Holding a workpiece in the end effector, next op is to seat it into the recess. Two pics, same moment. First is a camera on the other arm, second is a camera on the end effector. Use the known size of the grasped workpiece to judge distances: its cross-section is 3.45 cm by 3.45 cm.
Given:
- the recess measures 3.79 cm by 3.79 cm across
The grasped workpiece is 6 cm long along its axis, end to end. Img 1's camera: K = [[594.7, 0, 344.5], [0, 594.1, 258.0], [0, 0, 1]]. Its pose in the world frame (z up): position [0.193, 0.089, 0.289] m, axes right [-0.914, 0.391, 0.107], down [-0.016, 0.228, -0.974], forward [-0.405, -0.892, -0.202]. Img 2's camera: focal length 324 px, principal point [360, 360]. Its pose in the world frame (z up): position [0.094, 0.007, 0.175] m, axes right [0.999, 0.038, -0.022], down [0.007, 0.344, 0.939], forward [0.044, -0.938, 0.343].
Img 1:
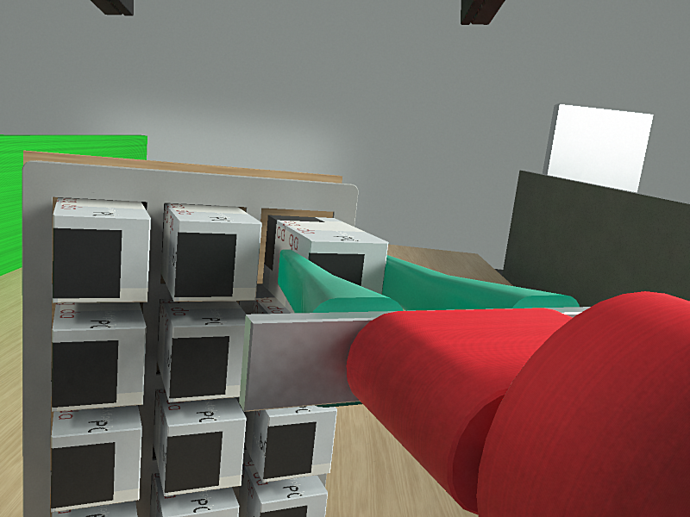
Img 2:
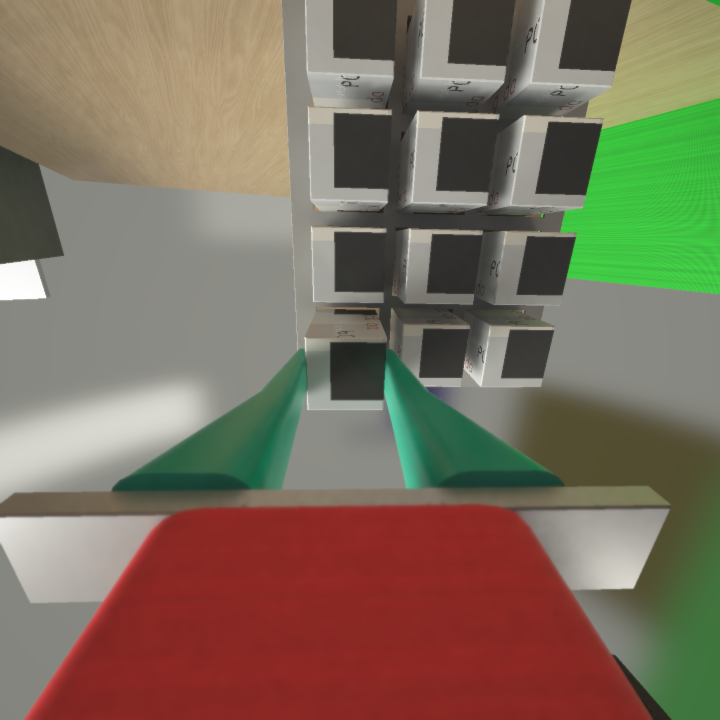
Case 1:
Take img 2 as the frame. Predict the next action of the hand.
It's lined up and straight, so slide it straight in.
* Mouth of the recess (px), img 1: [295, 247]
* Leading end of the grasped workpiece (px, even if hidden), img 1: [298, 250]
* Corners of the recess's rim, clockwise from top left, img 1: [261, 207], [334, 211], [326, 284], [255, 284]
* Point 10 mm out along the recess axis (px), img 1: [302, 251]
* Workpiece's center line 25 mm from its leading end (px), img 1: [316, 262]
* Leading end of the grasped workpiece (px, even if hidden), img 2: [346, 337]
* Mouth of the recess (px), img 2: [347, 337]
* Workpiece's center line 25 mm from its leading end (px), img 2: [346, 349]
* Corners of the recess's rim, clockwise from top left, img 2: [316, 307], [379, 307], [377, 366], [317, 366]
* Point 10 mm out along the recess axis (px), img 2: [347, 342]
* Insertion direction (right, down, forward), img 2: [-0.04, -0.34, 0.94]
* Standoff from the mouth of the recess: 2.1 mm
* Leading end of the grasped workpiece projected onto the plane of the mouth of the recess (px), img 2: [346, 336]
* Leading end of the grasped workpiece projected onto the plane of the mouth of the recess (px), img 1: [297, 249]
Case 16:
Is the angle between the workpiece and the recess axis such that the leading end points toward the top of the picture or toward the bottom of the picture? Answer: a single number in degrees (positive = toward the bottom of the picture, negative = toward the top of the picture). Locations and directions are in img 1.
0
